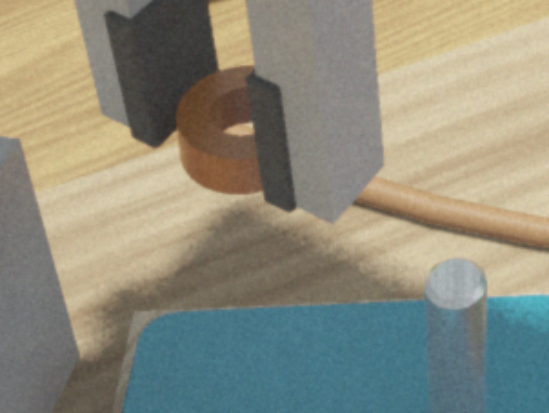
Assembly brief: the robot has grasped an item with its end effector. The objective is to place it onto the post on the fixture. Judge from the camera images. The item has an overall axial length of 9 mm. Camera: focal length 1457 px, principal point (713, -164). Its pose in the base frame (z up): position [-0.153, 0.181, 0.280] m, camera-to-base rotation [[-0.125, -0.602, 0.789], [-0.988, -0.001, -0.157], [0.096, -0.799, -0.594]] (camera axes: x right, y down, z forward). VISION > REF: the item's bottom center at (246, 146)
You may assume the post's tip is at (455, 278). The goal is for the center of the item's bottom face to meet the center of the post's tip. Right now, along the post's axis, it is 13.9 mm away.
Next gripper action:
Tilt the item's top 3.2° left, pivoting on its bottom. Move the item 33.9 mm right and 24.4 mm towards the camera. Then guide it straight on.

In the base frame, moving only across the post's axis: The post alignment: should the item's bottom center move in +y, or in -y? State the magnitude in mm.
36.8 mm -y

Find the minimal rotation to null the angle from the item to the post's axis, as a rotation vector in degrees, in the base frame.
[-3, -2, 0]

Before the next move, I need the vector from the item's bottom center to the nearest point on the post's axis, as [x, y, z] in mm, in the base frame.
[-19.7, -36.8, 0.0]
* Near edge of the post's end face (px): (458, 299)
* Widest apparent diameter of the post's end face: 50 px
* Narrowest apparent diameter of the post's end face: 41 px
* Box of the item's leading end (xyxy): [179, 101, 312, 195]
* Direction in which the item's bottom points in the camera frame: [-0.14, 0.81, 0.56]
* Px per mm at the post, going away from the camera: 4.7
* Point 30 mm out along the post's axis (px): (453, 166)
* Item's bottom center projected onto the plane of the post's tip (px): (253, 197)
